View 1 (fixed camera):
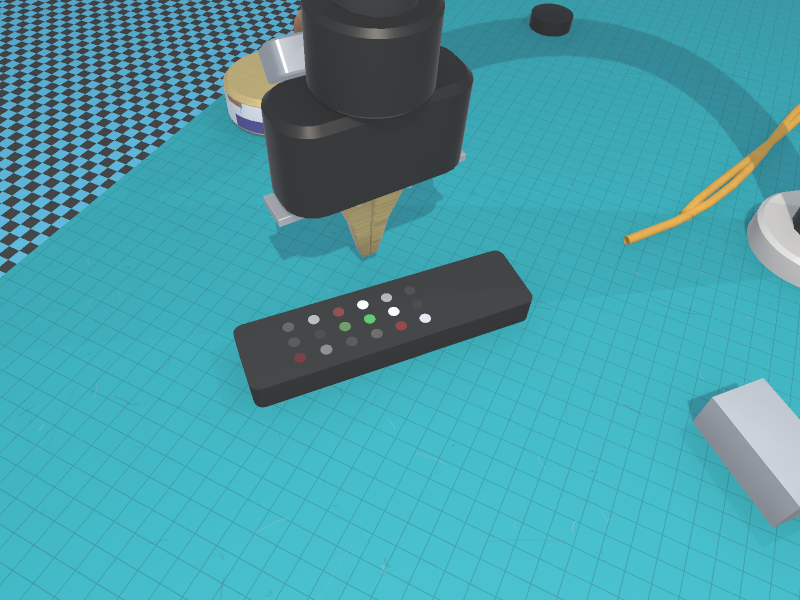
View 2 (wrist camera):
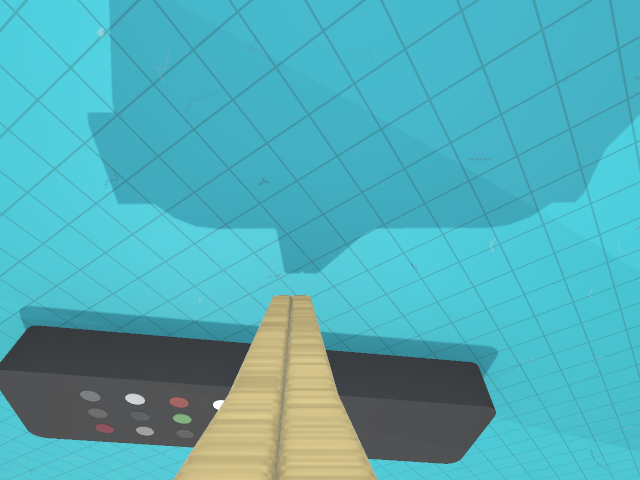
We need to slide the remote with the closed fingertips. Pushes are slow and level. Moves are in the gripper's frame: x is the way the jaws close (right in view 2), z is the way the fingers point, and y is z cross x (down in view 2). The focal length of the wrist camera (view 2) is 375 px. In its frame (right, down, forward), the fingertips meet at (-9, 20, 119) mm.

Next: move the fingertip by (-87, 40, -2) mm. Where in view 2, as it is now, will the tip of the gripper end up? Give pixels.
(71, 377)

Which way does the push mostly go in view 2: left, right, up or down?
left

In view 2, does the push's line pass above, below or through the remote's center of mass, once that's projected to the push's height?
Above it

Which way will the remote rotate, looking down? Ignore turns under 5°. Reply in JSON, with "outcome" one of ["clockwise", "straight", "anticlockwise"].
{"outcome": "anticlockwise"}
